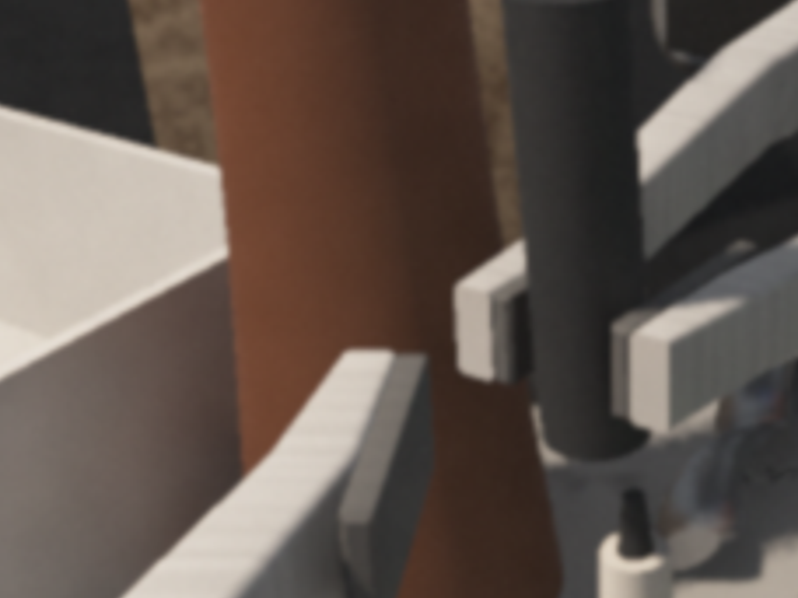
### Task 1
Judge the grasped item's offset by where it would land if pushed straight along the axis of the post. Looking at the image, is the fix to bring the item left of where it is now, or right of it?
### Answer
The fix is to bring it right.
